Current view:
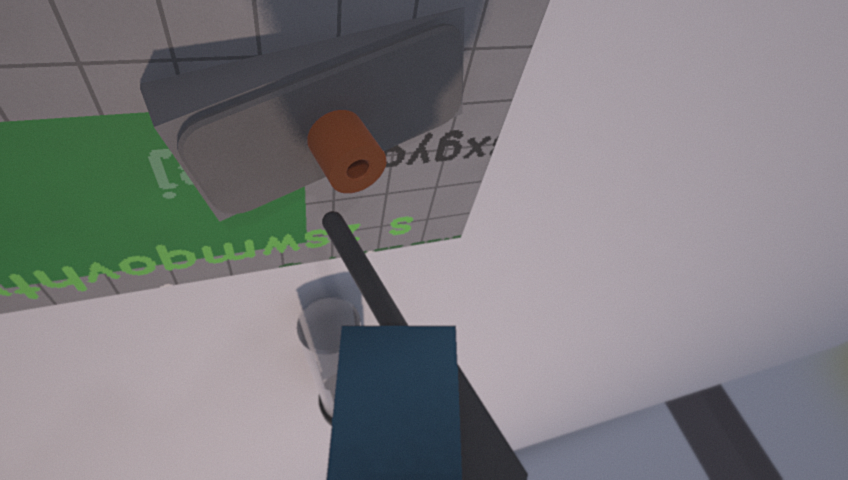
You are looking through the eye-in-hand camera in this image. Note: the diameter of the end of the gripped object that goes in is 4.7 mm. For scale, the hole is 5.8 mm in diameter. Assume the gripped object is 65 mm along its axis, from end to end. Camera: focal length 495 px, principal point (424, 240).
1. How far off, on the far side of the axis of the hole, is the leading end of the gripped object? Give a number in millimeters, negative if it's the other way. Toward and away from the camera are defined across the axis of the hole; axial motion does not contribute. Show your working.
Tip at (328, 214), hole at (358, 170)
Gap along the axis ≈ 10.1 mm
Pushed straight in, it lands at (311, 183)
Its miss has a component of 12.5 px towards the camera
Scale that way ≈ 2.85 px/mm
Offset = 12.5 / 2.85 = 4.4 mm
So: -4.4

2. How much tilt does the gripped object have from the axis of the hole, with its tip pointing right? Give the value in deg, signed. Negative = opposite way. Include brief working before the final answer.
Tip at (328, 214)
50 mm back along its center line: (448, 417)
If it were straight, that would be at (445, 418)
The difference has a component of 3.1 px right
At about 5.93 px/mm, that's 3.1 / 5.93 = 0.5 mm
Its tail end leans asin(0.5 / 50) = 1° that way, so its tip points left
So: -1

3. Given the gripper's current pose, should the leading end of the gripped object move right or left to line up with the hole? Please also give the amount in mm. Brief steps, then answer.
Tip at (328, 214), hole at (358, 170)
Gap along the axis ≈ 10.1 mm
Pushed straight in, it lands at (311, 183)
Its miss has a component of 47.6 px left
Scale that way ≈ 4.28 px/mm
Offset = 47.6 / 4.28 = 11.1 mm
So: 11.1 mm right
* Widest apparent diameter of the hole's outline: 24 px
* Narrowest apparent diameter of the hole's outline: 16 px
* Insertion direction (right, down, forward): [-0.49, -0.72, 0.49]
